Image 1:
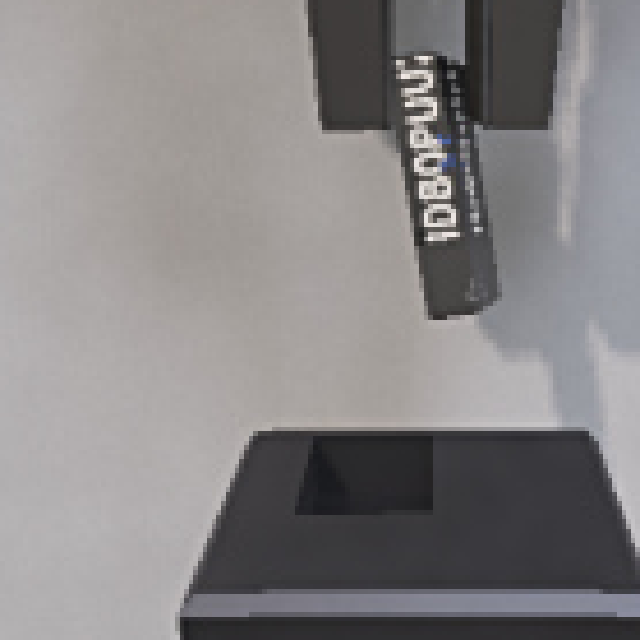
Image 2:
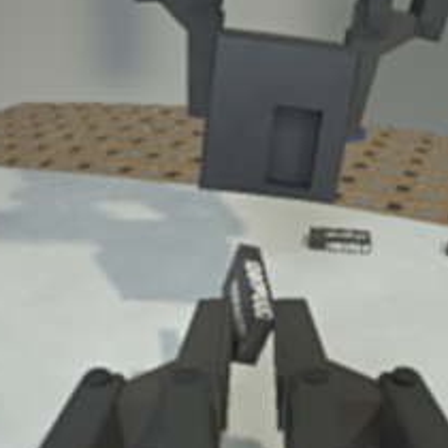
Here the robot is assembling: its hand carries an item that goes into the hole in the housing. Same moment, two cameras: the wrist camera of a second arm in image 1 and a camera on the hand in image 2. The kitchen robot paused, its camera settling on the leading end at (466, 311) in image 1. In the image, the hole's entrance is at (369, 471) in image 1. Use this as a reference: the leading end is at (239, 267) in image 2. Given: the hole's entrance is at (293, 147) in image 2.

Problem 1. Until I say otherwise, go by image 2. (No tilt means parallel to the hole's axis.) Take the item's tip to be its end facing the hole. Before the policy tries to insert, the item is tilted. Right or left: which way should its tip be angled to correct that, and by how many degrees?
Right, 8 degrees

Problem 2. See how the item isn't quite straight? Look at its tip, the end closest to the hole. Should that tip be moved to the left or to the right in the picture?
Right

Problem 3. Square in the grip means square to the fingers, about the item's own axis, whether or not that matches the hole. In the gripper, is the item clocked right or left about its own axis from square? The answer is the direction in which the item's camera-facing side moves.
Right

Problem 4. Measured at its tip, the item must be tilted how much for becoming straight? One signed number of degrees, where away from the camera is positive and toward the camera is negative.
+10°

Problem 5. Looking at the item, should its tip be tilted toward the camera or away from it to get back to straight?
away

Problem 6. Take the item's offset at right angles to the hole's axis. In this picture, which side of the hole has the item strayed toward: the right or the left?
It has strayed toward the left.

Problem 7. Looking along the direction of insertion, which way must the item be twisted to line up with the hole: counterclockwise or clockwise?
counterclockwise

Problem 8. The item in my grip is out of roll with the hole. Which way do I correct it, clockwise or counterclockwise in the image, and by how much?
Counterclockwise, by 12°.

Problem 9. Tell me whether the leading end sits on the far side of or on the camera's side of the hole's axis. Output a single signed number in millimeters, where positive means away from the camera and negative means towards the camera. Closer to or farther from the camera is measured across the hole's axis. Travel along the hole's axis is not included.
29
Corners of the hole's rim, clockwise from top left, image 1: (314, 436), (433, 435), (433, 513), (293, 514)
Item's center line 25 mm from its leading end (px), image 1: (430, 94)
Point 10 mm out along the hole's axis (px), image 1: (366, 366)
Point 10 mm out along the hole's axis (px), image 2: (295, 157)
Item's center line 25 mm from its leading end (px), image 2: (252, 330)
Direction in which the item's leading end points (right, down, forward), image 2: [-0.16, -0.66, 0.73]
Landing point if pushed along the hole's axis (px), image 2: (240, 254)
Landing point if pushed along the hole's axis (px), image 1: (465, 380)
